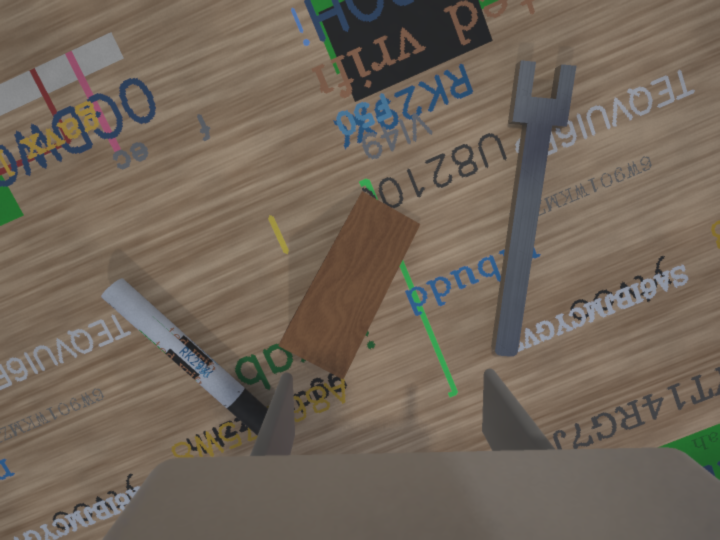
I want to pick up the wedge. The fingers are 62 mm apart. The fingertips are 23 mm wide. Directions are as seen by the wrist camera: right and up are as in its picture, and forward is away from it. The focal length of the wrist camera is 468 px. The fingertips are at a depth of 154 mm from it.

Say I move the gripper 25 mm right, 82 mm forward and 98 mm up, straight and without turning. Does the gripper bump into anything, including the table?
No
